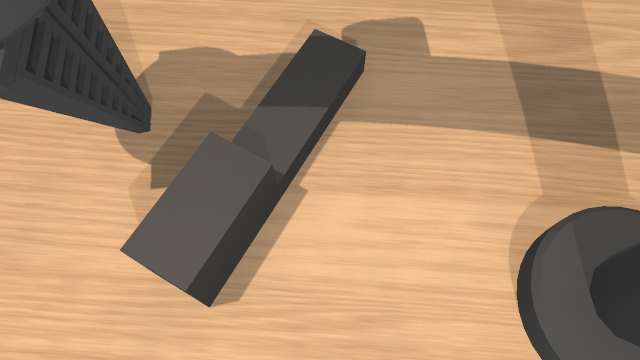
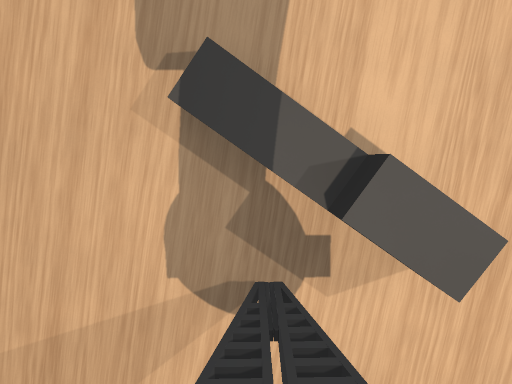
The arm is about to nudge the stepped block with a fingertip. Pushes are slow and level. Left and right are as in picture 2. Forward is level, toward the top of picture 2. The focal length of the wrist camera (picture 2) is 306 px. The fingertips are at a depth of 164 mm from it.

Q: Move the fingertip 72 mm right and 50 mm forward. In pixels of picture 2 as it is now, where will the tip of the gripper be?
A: (405, 193)

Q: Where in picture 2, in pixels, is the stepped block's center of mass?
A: (349, 184)

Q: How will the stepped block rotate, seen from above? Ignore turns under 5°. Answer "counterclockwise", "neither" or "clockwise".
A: counterclockwise

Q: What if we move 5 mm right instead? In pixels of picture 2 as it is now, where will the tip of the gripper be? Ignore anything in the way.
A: (278, 286)
